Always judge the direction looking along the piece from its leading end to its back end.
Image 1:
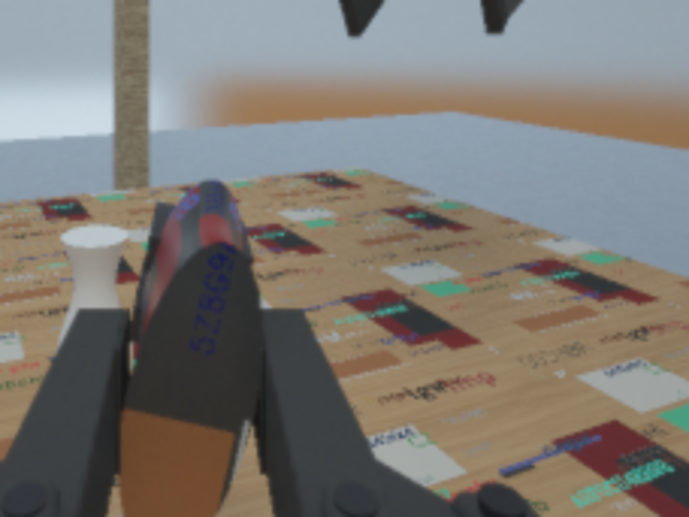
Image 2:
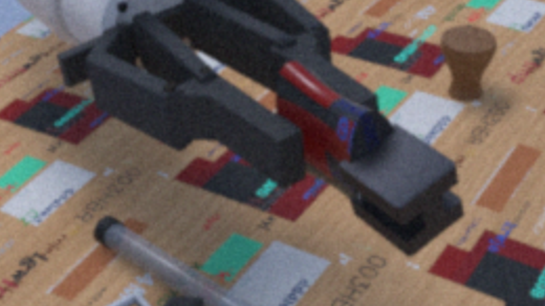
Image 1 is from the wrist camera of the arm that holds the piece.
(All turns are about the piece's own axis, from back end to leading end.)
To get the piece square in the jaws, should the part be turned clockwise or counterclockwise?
Clockwise
